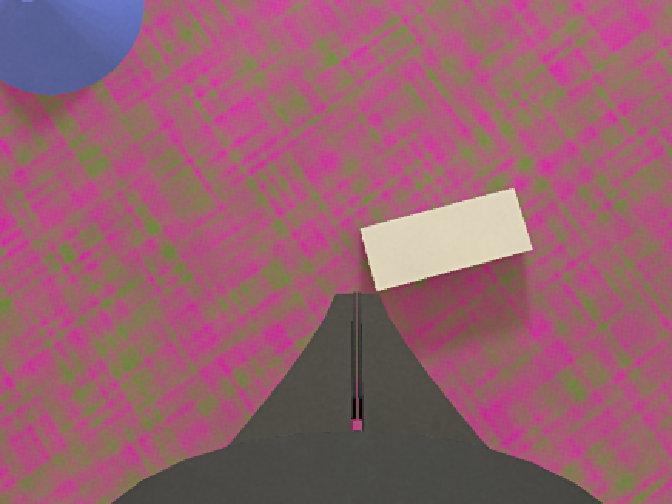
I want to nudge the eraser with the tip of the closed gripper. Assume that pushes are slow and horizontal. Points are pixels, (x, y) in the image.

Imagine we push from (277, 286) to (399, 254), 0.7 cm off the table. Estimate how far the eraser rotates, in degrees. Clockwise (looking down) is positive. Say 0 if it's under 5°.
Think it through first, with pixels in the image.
In the image, it goes mostly right.
The center of mass is at (443, 239).
The push's line passes through the center of mass.
Pushing right, through the center of mass, slides it with almost no turn.
Answer: 0
